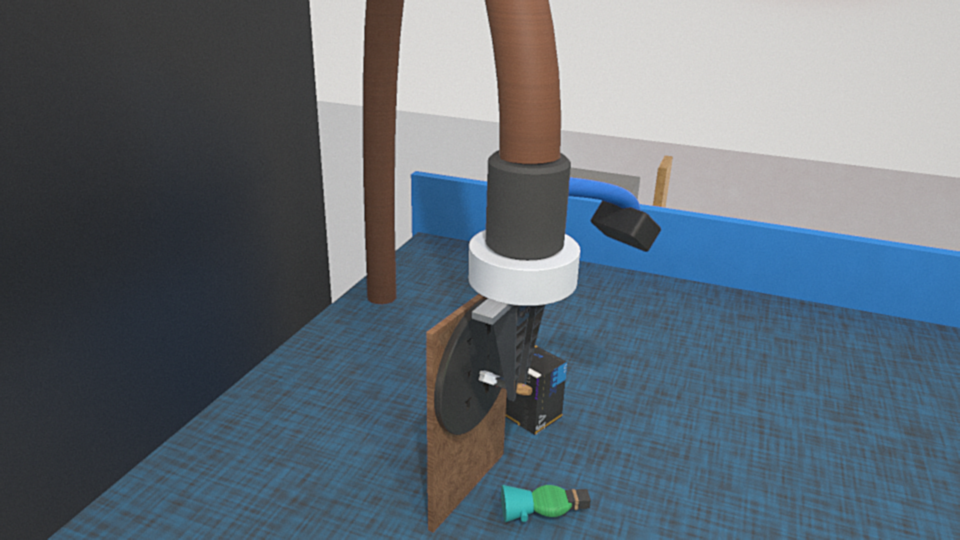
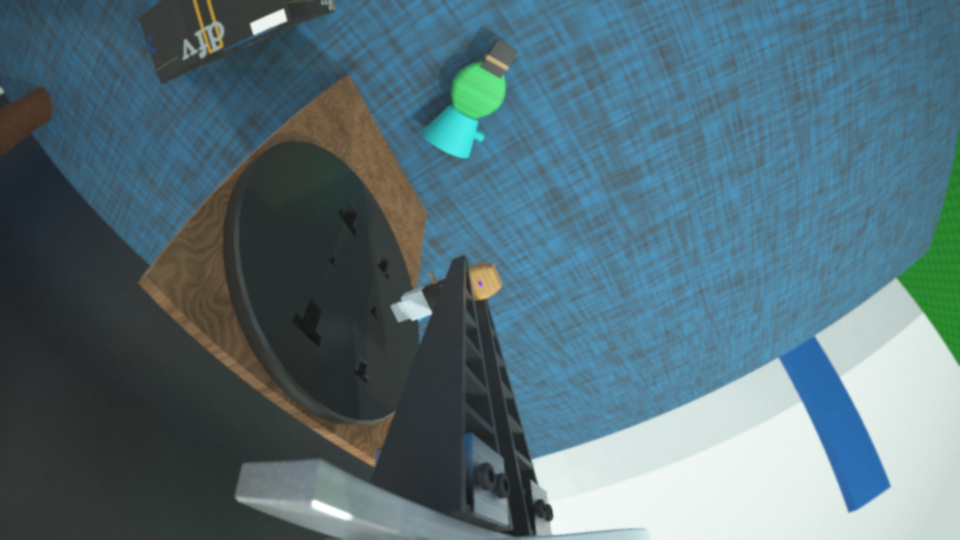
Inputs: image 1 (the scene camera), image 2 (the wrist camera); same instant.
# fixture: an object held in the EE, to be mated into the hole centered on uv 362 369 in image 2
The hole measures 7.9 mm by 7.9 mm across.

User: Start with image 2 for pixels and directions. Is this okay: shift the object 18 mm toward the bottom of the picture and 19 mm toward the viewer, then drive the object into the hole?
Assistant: Not yet. Turn the object 26° anticlockwise, as seen from its back end. Then make that move, and slide it straight in.
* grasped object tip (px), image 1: (480, 375)
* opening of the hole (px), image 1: (469, 342)
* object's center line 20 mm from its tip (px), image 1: (502, 382)
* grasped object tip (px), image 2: (397, 310)
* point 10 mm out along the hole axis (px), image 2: (384, 364)
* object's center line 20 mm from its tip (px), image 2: (440, 295)
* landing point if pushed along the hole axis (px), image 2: (373, 318)
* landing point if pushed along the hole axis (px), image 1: (468, 370)
